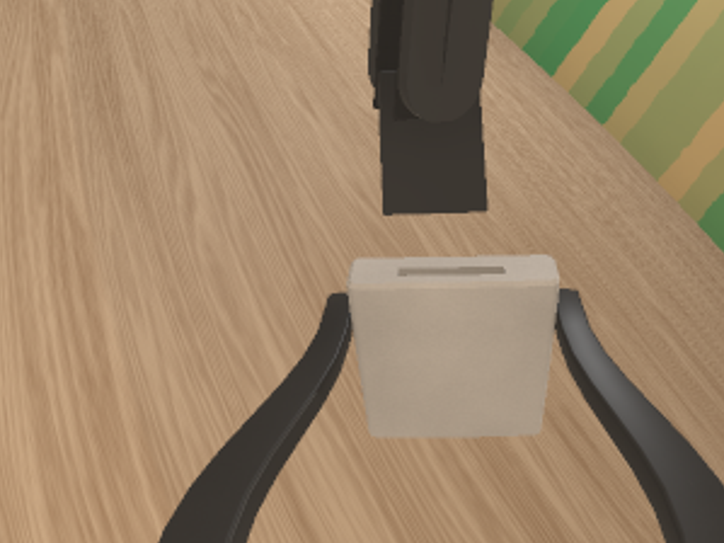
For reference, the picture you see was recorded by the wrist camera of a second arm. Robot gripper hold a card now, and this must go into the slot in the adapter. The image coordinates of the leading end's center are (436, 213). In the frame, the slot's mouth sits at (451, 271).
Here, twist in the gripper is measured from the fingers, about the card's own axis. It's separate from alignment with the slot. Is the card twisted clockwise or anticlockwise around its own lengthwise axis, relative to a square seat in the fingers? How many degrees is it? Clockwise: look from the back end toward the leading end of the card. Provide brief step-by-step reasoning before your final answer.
Across its leading end, its midline runs from (384, 215) to (486, 211)
Square in the fingers, that would run from (391, 213) to (478, 213)
So it's rolled about 17° clockwise
Answer: 17° clockwise
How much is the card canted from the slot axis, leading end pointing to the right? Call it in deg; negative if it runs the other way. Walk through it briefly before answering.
Leading end at (436, 213)
20 mm back along its center line: (432, 124)
If it were straight, that would be at (433, 129)
The difference has a component of 2.5 px to the left
At about 4.65 px/mm, that's 2.5 / 4.65 = 0.5 mm
Its back end leans asin(0.5 / 20) = 1° that way, so its leading end points to the right
Answer: 1
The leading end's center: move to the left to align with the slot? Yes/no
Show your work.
Leading end at (436, 213), slot at (451, 271)
Gap along the axis ≈ 15.6 mm
Pushed straight in, it lands at (438, 271)
Its miss has a component of 12.5 px to the left
Scale that way ≈ 4.26 px/mm
Offset = 12.5 / 4.26 = 2.9 mm
Answer: no
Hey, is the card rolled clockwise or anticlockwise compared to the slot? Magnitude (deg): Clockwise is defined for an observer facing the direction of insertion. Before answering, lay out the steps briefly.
Across its leading end, its midline runs from (384, 215) to (486, 211)
Matched to the slot, that would run from (382, 216) to (491, 210)
So it's rolled about 22° anticlockwise
Answer: 22° anticlockwise
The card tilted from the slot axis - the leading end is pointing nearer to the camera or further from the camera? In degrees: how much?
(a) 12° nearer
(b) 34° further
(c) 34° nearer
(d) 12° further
c
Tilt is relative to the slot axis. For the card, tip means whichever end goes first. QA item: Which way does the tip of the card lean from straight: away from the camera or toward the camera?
The tip leans 34° toward the camera.
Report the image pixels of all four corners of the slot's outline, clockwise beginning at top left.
(398, 268), (503, 266), (504, 273), (397, 275)
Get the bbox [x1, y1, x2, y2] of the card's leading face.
[383, 211, 488, 215]
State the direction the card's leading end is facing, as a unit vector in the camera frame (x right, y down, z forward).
[0.05, 1.00, -0.07]
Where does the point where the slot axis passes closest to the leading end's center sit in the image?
(450, 213)
